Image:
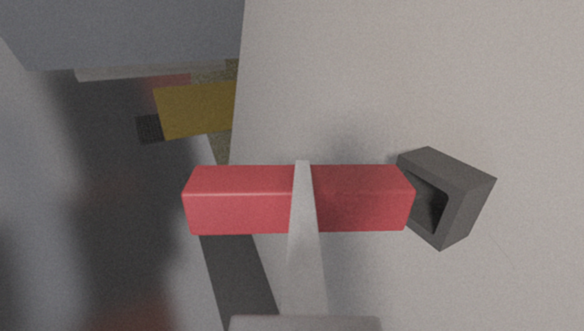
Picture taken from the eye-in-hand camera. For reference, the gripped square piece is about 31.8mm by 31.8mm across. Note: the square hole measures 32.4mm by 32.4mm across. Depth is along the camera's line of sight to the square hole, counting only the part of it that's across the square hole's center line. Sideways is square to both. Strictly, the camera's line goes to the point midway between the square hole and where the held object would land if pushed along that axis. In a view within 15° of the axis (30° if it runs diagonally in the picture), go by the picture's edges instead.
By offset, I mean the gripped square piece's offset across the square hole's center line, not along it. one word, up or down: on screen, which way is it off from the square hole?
up
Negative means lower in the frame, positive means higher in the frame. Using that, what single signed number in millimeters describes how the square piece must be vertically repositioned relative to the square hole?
-7.4 mm
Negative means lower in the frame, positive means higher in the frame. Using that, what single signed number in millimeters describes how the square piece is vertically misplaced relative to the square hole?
+7.4 mm
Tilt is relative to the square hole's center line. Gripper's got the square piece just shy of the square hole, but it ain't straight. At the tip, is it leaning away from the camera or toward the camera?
Toward
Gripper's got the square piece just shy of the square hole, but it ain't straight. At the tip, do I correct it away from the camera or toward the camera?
Away
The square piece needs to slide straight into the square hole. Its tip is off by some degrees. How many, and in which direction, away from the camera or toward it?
15 degrees, toward the camera.
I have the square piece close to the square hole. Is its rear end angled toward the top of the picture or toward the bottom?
Top
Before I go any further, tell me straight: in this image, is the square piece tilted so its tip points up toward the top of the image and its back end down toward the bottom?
No
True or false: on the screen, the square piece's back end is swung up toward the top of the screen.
True
